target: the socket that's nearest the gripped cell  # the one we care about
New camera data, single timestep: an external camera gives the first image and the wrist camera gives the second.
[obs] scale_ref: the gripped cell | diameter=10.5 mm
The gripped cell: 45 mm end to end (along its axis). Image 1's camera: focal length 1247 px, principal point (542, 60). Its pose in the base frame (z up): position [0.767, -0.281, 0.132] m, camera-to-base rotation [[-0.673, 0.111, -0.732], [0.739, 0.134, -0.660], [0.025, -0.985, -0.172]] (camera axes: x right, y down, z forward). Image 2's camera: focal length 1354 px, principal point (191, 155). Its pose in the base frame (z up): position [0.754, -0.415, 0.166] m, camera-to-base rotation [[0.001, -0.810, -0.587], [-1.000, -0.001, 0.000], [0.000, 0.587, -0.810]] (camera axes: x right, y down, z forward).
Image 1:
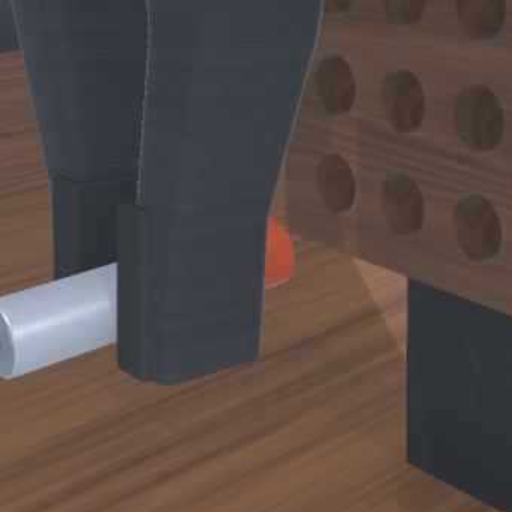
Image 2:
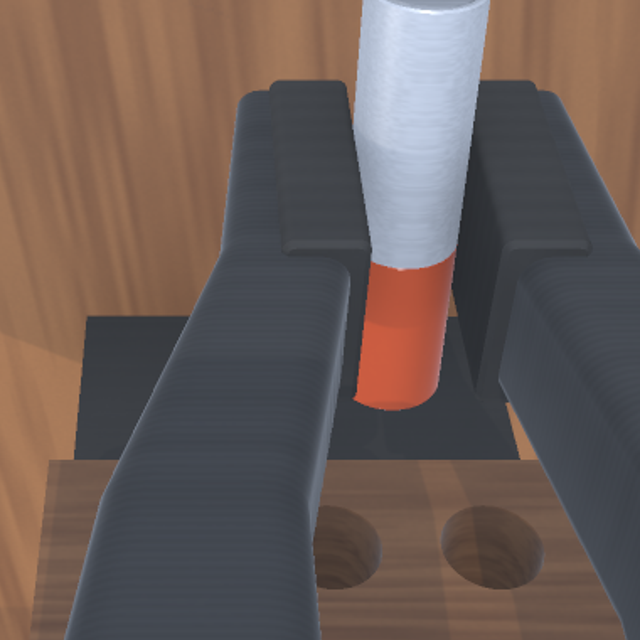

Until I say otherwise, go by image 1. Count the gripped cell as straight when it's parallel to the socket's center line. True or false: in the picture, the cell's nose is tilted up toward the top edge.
True

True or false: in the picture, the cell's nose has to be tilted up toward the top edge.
False

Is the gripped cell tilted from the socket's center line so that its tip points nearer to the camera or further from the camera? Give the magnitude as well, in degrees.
1° nearer

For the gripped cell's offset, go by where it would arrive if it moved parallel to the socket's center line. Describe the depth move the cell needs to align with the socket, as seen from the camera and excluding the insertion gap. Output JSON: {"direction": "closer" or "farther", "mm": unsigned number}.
{"direction": "closer", "mm": 5.6}

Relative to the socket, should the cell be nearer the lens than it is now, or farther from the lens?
Nearer

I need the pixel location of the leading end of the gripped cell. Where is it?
(275, 249)

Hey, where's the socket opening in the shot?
(401, 204)

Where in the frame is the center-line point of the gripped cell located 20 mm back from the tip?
(160, 287)

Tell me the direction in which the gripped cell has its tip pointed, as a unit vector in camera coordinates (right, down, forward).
[0.67, -0.16, 0.72]

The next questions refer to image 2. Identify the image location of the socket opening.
(331, 546)

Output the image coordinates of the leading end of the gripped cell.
(385, 376)

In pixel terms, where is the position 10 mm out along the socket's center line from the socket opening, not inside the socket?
(337, 484)

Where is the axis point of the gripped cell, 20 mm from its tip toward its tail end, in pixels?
(402, 215)

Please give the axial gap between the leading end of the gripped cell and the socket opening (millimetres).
21.9

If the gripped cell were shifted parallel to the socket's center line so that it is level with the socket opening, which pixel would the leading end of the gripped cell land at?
(368, 517)

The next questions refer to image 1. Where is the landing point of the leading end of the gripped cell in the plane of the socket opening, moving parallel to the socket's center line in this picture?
(383, 220)

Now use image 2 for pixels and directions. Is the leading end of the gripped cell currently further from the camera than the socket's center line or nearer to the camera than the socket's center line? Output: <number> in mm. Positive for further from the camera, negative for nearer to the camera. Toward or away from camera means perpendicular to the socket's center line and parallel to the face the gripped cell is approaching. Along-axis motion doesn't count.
4.6

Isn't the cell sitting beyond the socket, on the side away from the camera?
Yes

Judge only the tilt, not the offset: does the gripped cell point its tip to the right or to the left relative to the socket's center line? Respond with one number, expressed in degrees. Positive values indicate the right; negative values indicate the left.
0

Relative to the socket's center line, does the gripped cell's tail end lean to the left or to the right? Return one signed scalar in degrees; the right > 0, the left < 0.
0

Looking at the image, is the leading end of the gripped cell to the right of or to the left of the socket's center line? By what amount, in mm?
3.7 mm right

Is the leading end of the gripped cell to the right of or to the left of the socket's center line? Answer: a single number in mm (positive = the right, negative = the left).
3.7

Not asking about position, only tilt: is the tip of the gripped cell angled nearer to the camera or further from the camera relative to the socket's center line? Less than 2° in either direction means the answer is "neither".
nearer

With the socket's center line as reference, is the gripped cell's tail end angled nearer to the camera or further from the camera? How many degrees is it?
3° further
